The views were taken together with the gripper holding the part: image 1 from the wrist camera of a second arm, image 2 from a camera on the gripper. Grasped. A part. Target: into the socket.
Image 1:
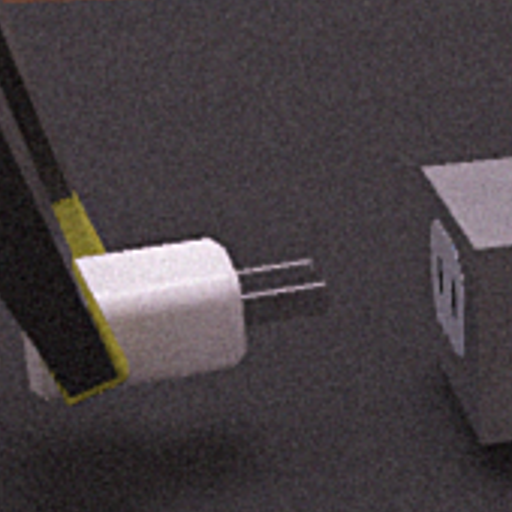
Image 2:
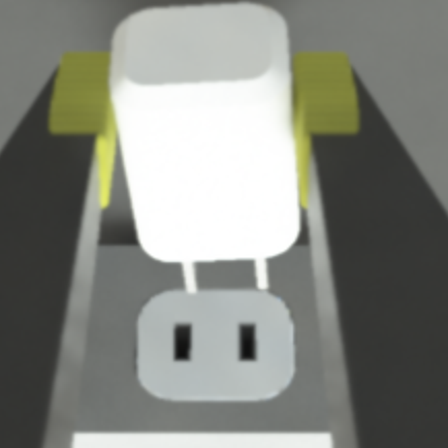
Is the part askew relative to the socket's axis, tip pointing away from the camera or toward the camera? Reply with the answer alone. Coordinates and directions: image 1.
Away
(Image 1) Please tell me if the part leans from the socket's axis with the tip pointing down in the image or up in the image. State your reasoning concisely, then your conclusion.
Tip at [320, 285]
50 mm back along its center line: [74, 326]
If it were straight, that would be at [73, 316]
The difference has a component of 10.1 px down in the image
At about 5.04 px/mm, that's 10.1 / 5.04 = 2.0 mm
Its tail end leans asin(2.0 / 50) = 2° that way, so its tip points up in the image
Answer: Up
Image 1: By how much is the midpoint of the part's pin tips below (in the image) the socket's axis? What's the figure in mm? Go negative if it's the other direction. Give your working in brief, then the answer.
Tip at [320, 285], socket at [447, 286]
Gap along the axis ≈ 26.3 mm
Pushed straight in, it lands at [444, 270]
Its miss has a component of 16.8 px up in the image
Scale that way ≈ 4.76 px/mm
Offset = 16.8 / 4.76 = 3.5 mm
Answer: -3.5
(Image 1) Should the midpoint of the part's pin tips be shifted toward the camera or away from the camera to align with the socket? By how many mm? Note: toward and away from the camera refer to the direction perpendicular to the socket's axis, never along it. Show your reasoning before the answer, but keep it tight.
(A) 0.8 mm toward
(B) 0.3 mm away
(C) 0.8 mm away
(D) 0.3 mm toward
Image 1: tip at [320, 285], socket at [447, 286]
Image 2: tip at [227, 276], socket at [215, 341]
Let g be the gap along the axis, d the offset away from image 1's camera, and s the offset downward in image 1
s ≈ -3.5 mm
In image 1 it looks 26.0 mm out along the axis: 0.98 g + 0.19 d = 26.0
In image 2 it looks 2.2 mm across the axis (right is positive): 0.91 d - 0.41 s = 2.2
Solving: g = 26.4 mm, d = 0.8 mm
Answer: A
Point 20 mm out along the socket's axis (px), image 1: [353, 298]
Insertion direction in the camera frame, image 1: [0.97, -0.10, 0.21]
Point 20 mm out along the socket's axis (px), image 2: [215, 283]
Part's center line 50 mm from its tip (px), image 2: [203, 88]
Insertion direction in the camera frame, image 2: [0.00, 0.73, 0.68]
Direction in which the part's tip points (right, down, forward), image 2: [0.08, 0.73, 0.68]
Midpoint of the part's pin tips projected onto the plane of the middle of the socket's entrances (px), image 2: [226, 355]
